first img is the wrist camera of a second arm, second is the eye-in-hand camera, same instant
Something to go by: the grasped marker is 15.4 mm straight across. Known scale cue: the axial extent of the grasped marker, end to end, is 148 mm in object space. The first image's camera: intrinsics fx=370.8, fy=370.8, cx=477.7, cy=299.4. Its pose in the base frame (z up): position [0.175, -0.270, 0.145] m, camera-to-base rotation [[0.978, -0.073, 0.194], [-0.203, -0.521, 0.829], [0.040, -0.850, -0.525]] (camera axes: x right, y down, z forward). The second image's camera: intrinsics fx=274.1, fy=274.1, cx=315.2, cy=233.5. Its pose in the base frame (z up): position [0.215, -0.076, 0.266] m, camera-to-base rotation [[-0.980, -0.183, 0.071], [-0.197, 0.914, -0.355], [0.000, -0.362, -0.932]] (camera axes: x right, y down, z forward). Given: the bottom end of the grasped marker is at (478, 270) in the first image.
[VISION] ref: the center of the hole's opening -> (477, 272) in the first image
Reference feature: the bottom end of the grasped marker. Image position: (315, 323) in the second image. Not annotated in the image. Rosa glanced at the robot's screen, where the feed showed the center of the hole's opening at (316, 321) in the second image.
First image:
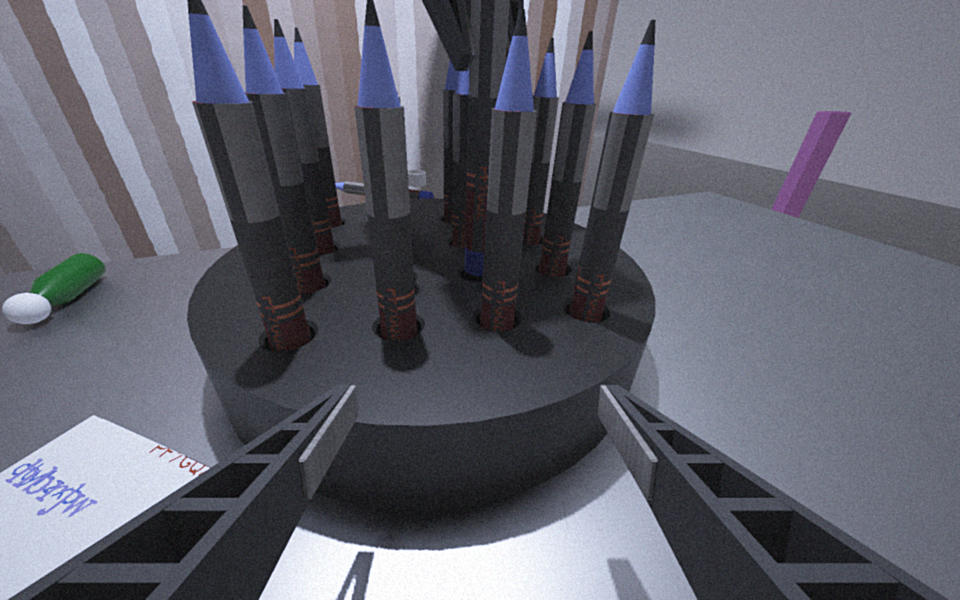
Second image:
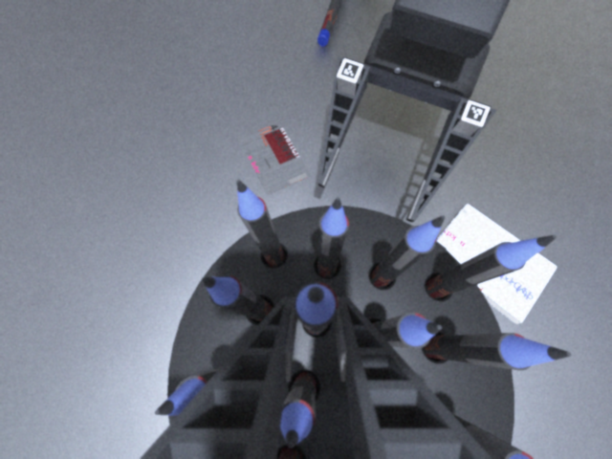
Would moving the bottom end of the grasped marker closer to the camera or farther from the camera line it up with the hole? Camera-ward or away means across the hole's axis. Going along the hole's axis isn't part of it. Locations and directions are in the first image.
Closer

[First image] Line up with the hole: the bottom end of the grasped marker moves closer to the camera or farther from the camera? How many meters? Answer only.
Closer, 0.002 m

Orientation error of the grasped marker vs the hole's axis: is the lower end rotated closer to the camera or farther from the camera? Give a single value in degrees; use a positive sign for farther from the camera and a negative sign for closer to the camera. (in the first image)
0
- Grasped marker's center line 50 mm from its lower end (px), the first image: (482, 180)
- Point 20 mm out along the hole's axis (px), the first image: (479, 239)
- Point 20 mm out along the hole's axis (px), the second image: (316, 319)
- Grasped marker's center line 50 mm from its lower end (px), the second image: (315, 319)
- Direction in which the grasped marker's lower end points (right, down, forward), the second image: [0.00, 0.36, 0.93]
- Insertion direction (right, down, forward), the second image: [0.00, 0.36, 0.93]
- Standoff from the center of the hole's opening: 0.000 m
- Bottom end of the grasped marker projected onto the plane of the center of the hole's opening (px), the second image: (315, 323)
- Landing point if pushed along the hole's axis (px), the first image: (478, 270)
